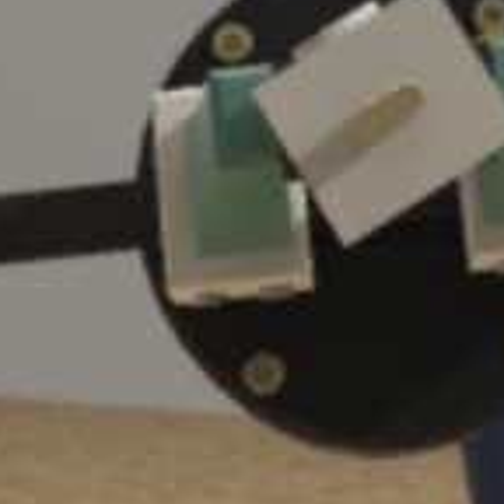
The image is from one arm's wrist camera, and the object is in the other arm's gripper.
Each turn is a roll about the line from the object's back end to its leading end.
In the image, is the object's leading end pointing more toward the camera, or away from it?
toward
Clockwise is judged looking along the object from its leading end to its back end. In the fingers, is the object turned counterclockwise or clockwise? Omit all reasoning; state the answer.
counterclockwise
